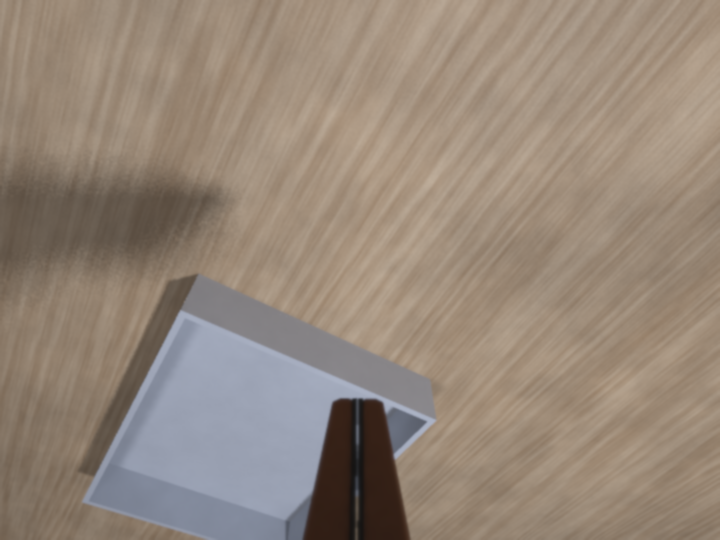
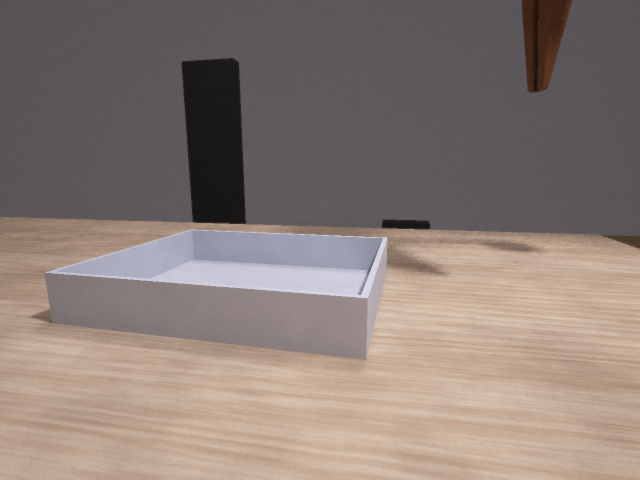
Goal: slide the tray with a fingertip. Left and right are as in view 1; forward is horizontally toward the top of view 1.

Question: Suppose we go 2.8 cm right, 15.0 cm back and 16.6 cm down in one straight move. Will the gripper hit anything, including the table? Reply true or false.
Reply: true
